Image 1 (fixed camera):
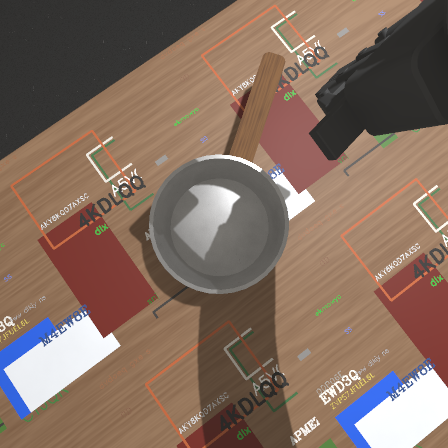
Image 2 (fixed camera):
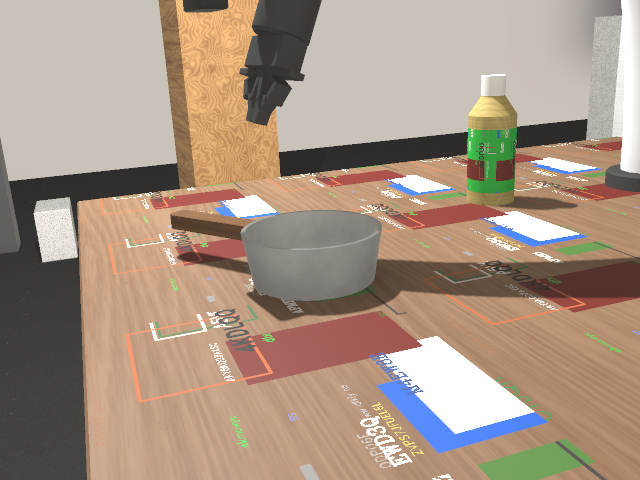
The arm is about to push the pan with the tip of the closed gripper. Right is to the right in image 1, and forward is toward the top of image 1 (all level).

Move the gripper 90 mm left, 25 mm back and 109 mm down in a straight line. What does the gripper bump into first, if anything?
The pan
